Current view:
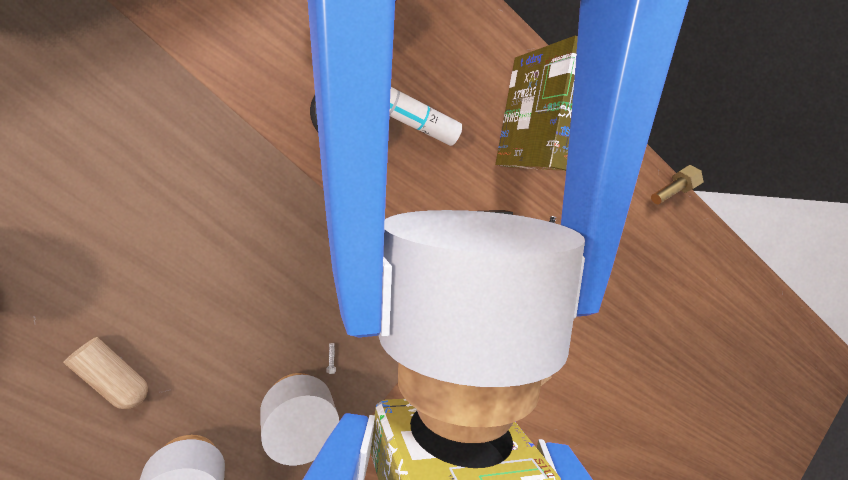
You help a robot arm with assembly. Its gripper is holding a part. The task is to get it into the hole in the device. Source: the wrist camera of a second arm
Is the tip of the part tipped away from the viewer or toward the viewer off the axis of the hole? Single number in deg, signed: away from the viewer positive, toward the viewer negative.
3
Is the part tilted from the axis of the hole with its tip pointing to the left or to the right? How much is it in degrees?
Right, 5°
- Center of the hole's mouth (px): [461, 430]
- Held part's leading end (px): [465, 411]
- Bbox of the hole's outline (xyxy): [410, 400, 512, 468]
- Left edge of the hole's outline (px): [411, 417]
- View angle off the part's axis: 55°
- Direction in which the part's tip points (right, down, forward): [-0.05, 0.97, 0.24]
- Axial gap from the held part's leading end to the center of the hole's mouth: 6 mm
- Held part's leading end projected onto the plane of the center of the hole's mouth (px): [461, 430]
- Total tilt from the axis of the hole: 6°
